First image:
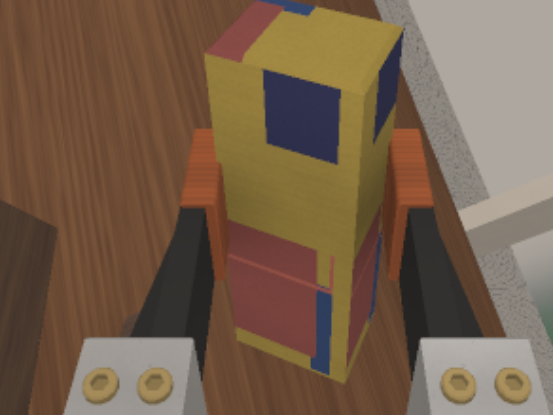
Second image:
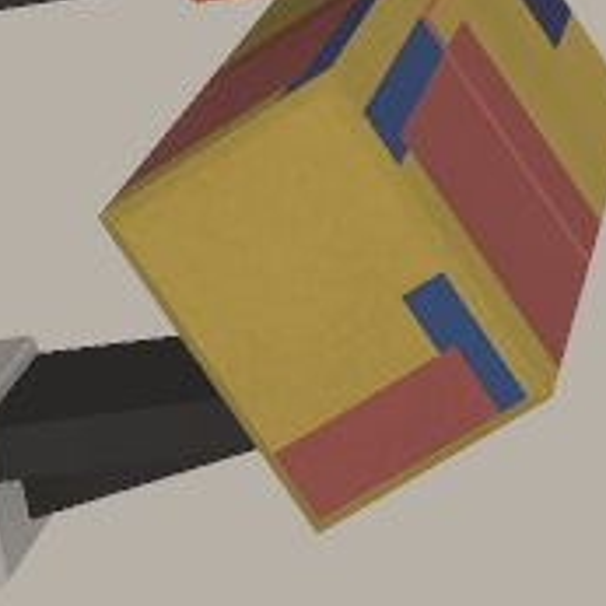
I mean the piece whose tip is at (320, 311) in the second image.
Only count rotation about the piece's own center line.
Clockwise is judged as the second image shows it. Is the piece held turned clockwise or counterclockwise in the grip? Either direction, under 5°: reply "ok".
Counterclockwise
